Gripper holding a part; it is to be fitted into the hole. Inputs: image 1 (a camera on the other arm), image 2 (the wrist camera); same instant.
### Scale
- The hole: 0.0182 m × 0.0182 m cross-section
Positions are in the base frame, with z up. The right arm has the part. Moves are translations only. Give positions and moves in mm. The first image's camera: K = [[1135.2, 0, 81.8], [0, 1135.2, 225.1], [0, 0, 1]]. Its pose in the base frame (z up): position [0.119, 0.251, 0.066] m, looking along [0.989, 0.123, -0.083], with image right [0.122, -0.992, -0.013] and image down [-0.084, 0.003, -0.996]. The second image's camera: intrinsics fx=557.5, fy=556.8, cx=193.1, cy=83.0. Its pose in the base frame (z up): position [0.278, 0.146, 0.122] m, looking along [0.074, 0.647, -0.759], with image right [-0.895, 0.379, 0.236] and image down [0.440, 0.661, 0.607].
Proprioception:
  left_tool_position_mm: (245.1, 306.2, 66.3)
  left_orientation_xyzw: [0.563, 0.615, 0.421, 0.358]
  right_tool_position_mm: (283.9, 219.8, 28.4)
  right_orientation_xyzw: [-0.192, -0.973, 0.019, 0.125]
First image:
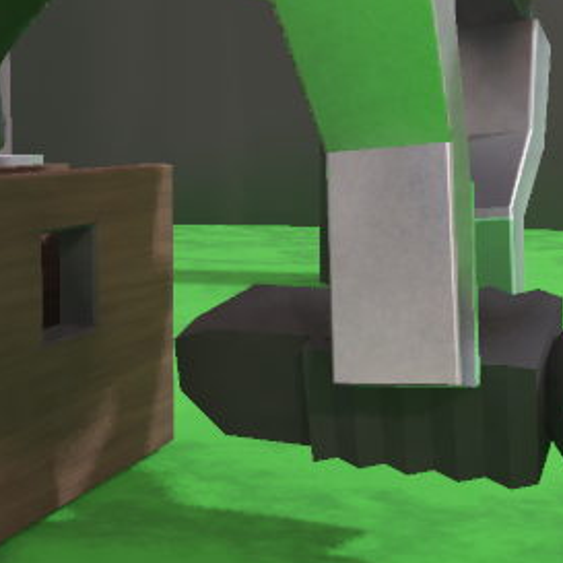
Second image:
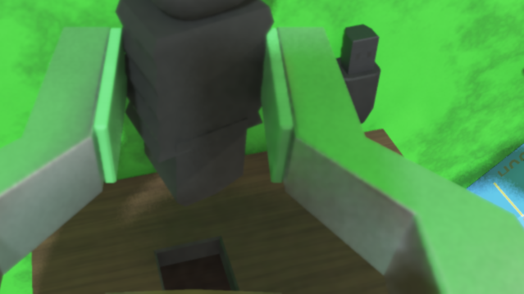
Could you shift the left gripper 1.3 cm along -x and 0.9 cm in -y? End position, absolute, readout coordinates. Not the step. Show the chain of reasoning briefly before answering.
Now at (245.1, 306.2, 66.3)
Move by (-13.0, -9.0, 0.0)
x: 245.1 - 13.0 = 232.1
y: 306.2 - 9.0 = 297.2
z: 66.3 + 0.0 = 66.3
=> (232.1, 297.2, 66.3)

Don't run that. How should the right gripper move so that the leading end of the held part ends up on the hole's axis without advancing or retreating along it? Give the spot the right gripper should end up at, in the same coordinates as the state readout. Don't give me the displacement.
(285.7, 219.1, 38.3)
